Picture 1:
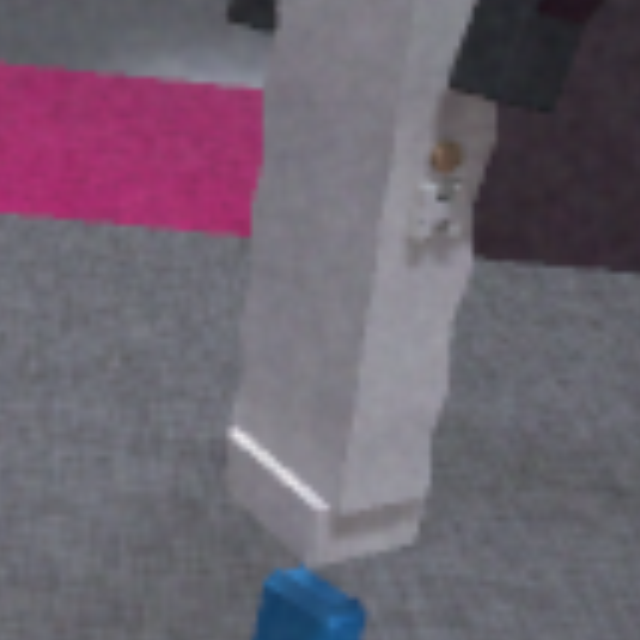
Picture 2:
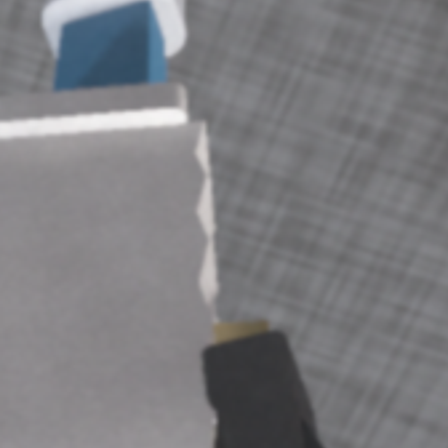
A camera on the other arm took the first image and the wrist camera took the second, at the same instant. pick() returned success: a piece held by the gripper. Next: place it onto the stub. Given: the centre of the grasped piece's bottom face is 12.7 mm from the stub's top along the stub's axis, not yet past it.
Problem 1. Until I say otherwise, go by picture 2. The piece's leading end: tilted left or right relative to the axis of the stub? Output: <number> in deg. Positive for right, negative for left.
1
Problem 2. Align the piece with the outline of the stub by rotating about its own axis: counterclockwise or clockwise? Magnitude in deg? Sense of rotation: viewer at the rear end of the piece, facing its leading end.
Counterclockwise, 12 degrees
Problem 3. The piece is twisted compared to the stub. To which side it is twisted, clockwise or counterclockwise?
Clockwise
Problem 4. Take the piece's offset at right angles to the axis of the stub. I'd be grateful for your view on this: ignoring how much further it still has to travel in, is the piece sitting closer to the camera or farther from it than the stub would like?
closer
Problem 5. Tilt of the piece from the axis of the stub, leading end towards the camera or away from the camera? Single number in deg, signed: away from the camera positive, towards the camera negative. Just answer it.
5
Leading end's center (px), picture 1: [317, 514]
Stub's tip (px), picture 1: [317, 585]
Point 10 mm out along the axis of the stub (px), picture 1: [330, 525]
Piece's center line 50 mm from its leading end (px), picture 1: [366, 159]
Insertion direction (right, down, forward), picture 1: [-0.09, 0.86, 0.50]
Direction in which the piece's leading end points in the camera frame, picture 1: [-0.01, 0.84, 0.54]
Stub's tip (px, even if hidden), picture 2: [107, 131]
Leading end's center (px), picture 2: [94, 154]
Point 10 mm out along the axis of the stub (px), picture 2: [105, 167]
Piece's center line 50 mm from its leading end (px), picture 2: [68, 362]
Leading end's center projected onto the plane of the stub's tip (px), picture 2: [97, 108]
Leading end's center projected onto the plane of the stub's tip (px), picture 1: [300, 592]
